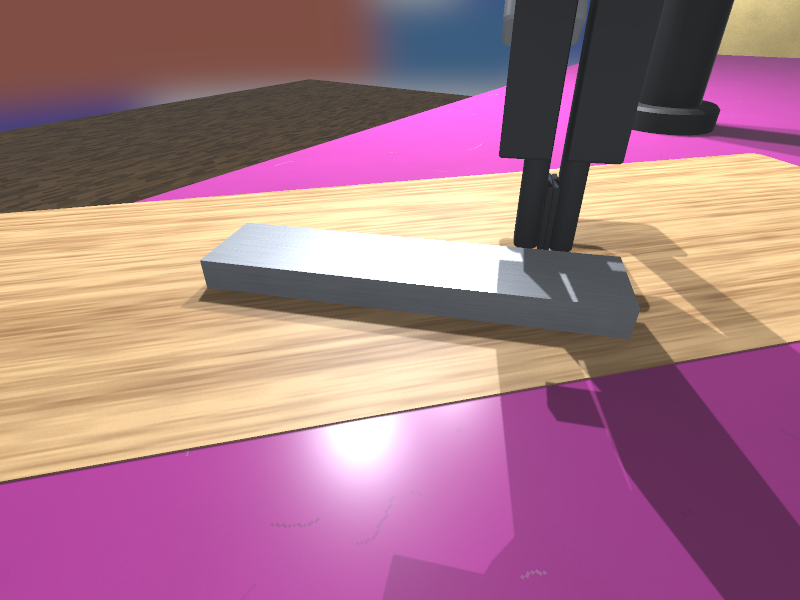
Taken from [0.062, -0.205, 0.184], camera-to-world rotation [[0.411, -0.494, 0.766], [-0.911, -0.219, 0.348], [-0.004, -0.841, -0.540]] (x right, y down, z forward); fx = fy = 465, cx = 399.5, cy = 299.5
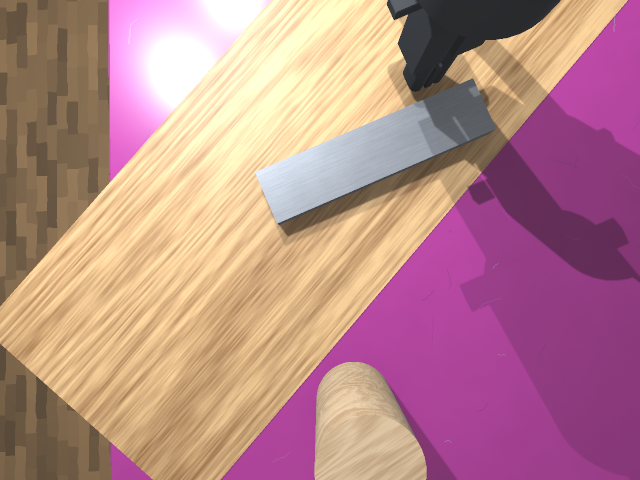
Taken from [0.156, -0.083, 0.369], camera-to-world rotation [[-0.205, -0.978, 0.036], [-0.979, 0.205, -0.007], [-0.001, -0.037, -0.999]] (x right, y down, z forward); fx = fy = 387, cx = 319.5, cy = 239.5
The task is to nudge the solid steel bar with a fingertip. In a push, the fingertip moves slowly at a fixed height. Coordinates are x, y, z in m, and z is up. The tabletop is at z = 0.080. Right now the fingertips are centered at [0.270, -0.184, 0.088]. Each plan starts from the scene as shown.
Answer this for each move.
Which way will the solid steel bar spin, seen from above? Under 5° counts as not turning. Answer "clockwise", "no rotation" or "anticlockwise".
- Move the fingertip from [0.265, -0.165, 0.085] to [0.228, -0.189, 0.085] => clockwise
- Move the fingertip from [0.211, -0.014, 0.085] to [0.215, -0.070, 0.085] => no rotation
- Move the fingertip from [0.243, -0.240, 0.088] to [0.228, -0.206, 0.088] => no rotation
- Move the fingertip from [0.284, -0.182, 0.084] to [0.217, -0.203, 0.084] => clockwise
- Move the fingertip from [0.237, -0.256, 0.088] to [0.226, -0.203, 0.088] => no rotation
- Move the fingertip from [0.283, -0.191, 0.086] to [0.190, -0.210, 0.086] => clockwise
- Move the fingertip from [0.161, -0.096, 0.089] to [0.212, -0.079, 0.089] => clockwise
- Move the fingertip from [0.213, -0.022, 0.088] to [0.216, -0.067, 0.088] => no rotation
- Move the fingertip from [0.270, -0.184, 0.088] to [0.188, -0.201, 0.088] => clockwise
